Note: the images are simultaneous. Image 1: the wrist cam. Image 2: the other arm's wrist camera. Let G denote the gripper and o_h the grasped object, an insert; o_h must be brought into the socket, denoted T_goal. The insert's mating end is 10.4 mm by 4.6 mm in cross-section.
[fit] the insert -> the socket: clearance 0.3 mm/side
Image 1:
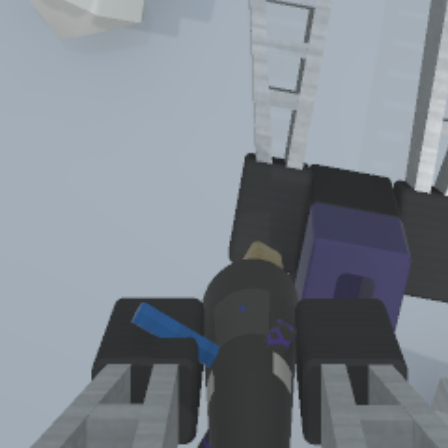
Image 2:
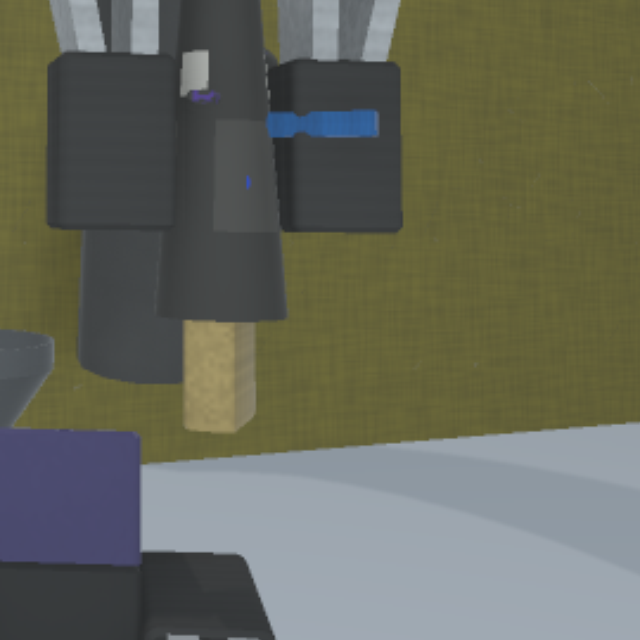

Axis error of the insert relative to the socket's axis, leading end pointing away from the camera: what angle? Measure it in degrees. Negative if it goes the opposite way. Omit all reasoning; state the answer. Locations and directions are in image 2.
10

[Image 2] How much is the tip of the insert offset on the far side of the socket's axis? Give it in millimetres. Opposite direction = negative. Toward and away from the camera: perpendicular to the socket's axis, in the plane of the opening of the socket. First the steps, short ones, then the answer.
Image 2: leading end at (220, 422), socket at (61, 429)
Image 1: leading end at (249, 279), socket at (349, 311)
Let g be the gap along the axis, d the offset away from image 2's camera, and s the offset to the right in image 2
s ≈ 14.4 mm
In image 2 it looks 1.0 mm out along the axis: 1.0 g = 1.0
In image 1 it looks -5.1 mm out along the axis: 0.55 g + 0.78 d - 0.3 s = -5.1
Solving: g = 1.0 mm, d = -1.7 mm
So: -1.7

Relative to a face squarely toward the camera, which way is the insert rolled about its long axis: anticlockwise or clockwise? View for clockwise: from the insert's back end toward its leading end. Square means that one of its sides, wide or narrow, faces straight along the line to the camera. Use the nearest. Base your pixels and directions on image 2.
clockwise

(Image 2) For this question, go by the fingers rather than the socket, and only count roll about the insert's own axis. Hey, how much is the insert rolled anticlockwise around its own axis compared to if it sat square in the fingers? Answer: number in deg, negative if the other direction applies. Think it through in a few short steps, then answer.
Across its leading end, its midline runs from (196, 420) to (244, 424)
Square in the fingers, that would run from (197, 422) to (244, 421)
So it's rolled about 31° clockwise
So: -31

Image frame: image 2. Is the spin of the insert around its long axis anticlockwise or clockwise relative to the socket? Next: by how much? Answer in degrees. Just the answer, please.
20° clockwise
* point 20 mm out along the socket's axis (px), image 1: (362, 416)
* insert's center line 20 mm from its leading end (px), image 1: (249, 349)
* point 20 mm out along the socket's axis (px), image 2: (64, 214)
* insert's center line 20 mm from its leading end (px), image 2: (220, 197)
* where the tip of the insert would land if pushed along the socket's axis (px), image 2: (220, 434)
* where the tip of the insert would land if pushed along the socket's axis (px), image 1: (250, 274)

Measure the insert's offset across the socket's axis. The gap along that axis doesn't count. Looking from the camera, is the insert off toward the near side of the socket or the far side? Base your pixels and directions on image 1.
Near side

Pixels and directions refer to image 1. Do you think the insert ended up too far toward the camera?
Yes
